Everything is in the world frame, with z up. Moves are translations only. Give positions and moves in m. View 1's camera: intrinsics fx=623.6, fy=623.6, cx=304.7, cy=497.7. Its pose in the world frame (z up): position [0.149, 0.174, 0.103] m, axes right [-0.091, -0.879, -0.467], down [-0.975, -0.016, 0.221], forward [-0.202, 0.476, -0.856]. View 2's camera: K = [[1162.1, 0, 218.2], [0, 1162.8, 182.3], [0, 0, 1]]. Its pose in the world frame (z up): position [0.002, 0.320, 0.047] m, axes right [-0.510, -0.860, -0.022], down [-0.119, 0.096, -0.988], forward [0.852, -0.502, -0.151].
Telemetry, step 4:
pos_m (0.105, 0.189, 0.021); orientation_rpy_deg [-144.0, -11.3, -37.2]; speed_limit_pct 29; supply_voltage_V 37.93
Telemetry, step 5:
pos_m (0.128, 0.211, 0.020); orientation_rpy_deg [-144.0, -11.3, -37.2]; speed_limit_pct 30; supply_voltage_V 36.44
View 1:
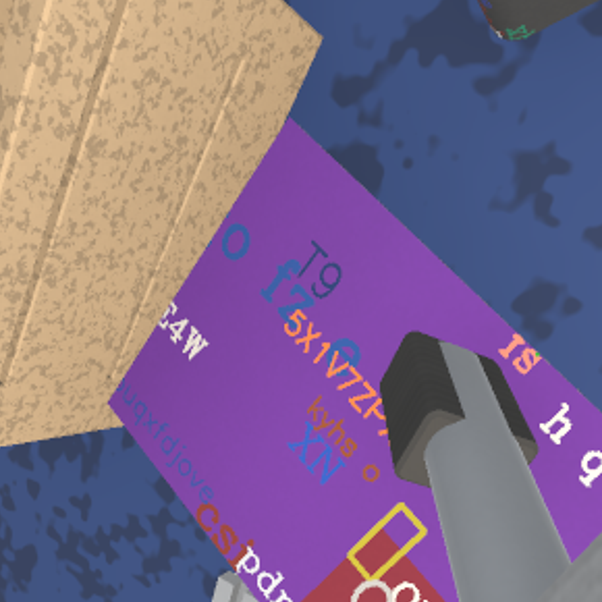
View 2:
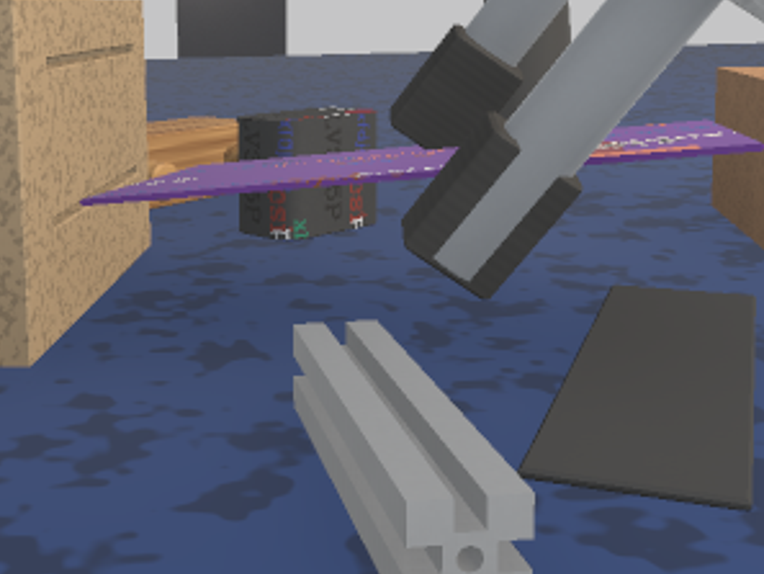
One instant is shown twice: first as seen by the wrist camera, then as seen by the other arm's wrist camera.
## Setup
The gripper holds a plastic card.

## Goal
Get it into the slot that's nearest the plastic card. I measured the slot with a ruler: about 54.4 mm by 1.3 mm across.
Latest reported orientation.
[-144.0, -11.3, -37.2]
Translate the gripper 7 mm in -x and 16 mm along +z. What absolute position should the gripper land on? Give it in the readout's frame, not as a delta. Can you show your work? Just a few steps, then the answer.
Now at (0.128, 0.211, 0.020)
Move by (-0.007, 0.000, 0.016)
x: 0.128 - 0.007 = 0.121
y: 0.211 + 0.000 = 0.211
z: 0.020 + 0.016 = 0.036
Final answer: (0.121, 0.211, 0.036)
